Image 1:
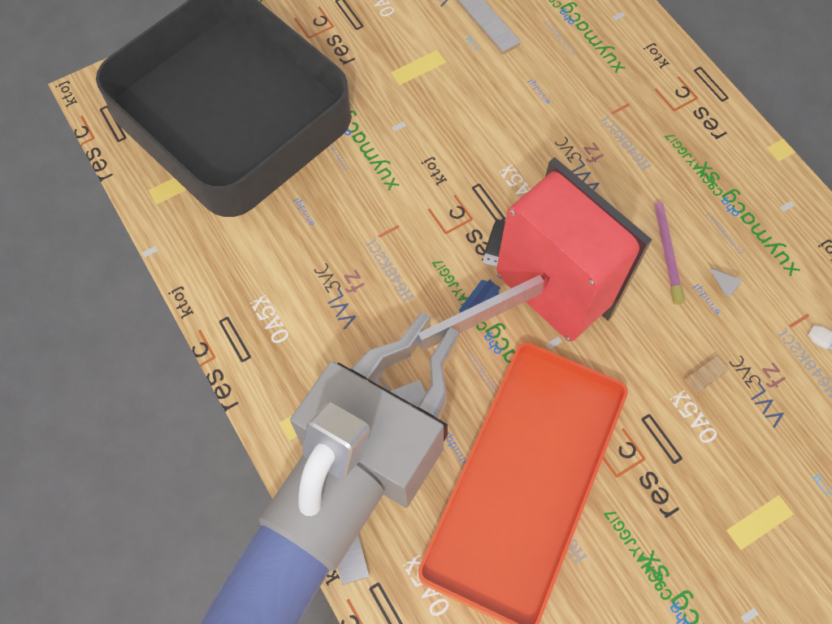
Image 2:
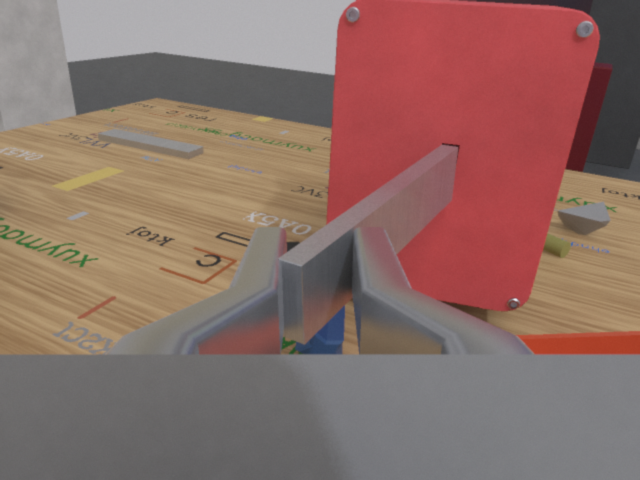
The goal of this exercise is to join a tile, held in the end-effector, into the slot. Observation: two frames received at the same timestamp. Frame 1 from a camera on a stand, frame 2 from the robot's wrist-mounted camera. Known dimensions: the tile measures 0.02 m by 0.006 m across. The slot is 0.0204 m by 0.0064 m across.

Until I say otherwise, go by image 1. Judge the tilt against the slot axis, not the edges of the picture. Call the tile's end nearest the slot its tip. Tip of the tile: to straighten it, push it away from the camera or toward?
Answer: Away
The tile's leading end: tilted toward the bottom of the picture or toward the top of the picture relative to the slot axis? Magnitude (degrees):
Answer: 16° down
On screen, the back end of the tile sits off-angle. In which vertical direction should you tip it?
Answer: Down
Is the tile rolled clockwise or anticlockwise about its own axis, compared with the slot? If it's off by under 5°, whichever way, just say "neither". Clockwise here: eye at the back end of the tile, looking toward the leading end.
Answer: neither
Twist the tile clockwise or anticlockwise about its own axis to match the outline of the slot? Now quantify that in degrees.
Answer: 3° clockwise
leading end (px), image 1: (541, 284)
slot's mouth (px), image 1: (544, 280)
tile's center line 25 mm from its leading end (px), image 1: (511, 298)
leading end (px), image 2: (447, 172)
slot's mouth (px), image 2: (446, 170)
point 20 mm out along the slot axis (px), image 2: (443, 188)
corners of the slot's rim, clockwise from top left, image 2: (441, 142), (459, 145), (450, 197), (433, 195)
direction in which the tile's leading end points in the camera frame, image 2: [0.53, -0.38, 0.76]
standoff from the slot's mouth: 4.4 mm
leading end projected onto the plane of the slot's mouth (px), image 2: (447, 169)
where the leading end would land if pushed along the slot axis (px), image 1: (545, 280)
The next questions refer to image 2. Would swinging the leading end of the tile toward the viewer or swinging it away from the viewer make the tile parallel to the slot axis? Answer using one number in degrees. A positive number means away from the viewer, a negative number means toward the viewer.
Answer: 1
